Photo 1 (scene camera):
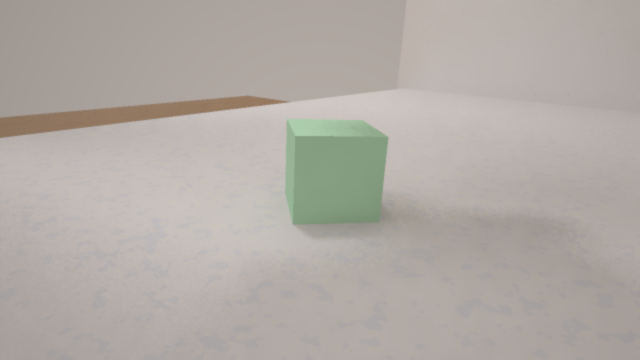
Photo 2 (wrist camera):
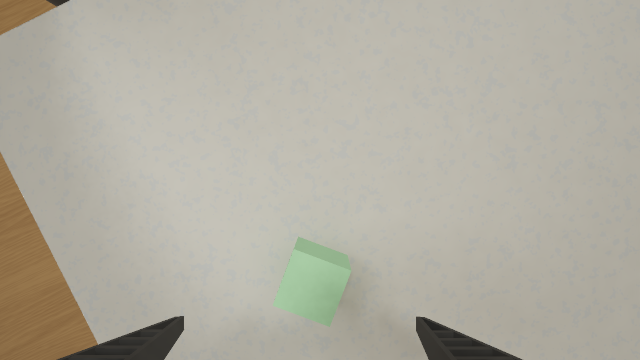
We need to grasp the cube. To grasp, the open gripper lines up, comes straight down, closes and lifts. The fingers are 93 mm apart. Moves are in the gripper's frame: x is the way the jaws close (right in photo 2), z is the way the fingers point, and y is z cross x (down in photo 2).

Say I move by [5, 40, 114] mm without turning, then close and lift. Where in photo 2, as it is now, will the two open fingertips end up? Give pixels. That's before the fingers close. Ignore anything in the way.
[252, 308] and [381, 308]

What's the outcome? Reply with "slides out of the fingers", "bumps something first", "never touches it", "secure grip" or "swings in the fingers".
slides out of the fingers
